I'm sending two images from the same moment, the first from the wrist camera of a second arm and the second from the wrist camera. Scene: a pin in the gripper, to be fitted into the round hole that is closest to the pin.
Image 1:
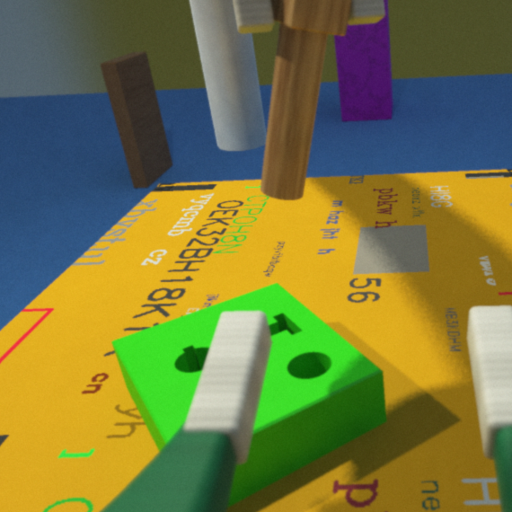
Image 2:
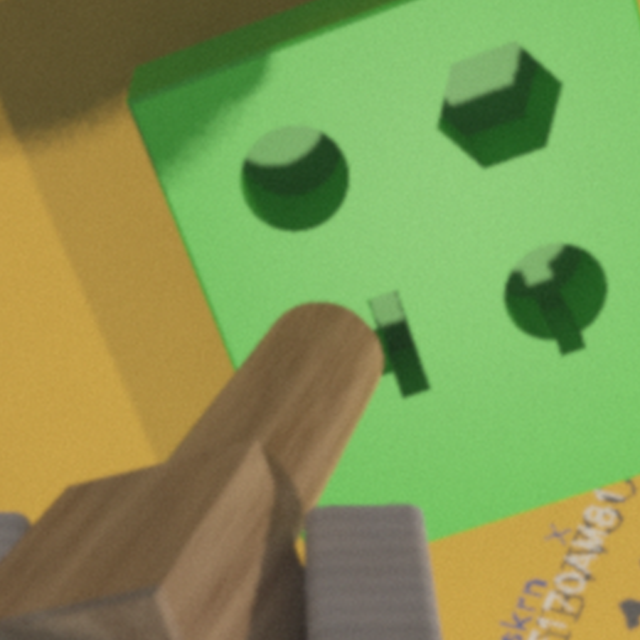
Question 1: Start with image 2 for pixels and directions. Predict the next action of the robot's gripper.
Tilt the pin's back end 14.1° right and 5.5° to the far side, pivoting on its tip. Move the pin 1.4 mm to the near side. Then push it straight in.
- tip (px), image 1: (281, 191)
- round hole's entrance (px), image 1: (309, 365)
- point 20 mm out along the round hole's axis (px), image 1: (302, 319)
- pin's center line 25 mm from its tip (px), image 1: (292, 114)
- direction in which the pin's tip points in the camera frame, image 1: [-0.21, 0.87, 0.45]
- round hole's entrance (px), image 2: (294, 179)
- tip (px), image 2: (322, 359)
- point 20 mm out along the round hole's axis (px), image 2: (300, 219)
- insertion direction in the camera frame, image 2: [-0.01, -0.41, 0.91]
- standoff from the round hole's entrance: 67.9 mm
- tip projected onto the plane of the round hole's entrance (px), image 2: (298, 188)
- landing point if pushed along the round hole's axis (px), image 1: (307, 363)
